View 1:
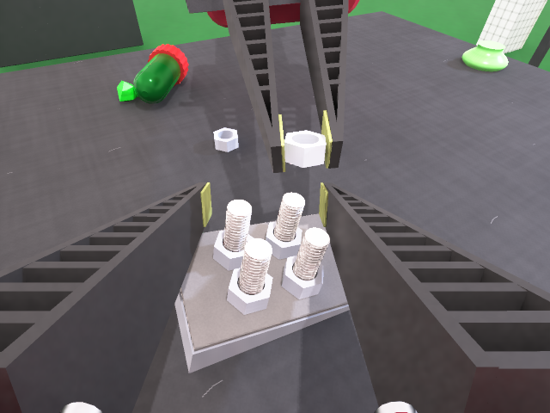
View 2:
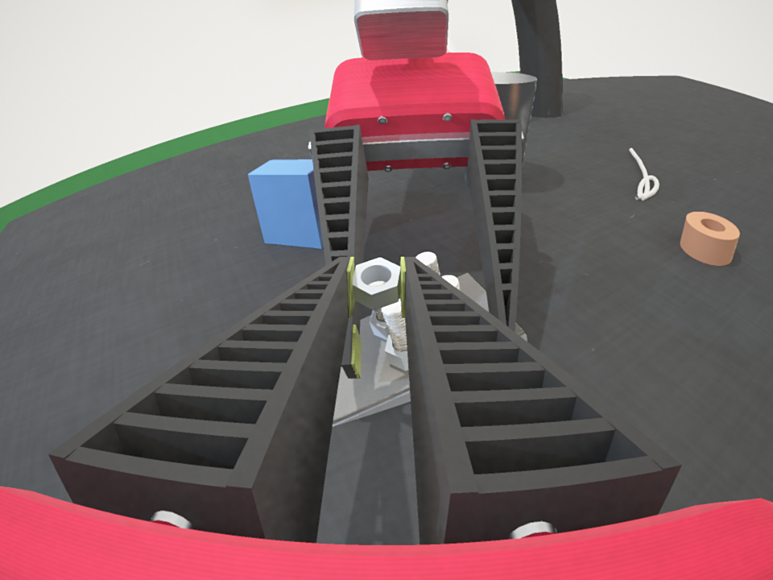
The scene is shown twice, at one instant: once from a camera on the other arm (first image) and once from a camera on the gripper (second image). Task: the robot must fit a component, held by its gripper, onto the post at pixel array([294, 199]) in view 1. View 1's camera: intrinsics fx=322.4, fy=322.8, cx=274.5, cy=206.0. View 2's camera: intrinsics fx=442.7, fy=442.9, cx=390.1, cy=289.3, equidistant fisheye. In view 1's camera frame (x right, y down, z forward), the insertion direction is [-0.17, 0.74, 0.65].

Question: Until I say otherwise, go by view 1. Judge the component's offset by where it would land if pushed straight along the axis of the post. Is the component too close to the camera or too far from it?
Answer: Too far
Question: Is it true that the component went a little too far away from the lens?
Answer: Yes
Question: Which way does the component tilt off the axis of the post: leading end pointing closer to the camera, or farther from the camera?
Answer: Closer
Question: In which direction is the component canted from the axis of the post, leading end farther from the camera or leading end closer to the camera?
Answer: Closer
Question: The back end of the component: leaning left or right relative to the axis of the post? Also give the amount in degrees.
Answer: 10° left
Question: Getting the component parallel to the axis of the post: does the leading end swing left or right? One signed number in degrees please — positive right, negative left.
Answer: -10
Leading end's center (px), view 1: (304, 158)
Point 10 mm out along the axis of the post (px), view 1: (299, 180)
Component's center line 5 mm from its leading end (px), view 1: (305, 146)
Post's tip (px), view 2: (392, 305)
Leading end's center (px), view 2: (378, 292)
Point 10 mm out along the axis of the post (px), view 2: (386, 286)
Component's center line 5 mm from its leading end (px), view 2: (377, 282)
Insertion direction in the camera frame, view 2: [0.24, 0.76, 0.60]
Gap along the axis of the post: 15.0 mm
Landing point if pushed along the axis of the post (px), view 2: (388, 322)
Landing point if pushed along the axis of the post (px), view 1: (296, 186)
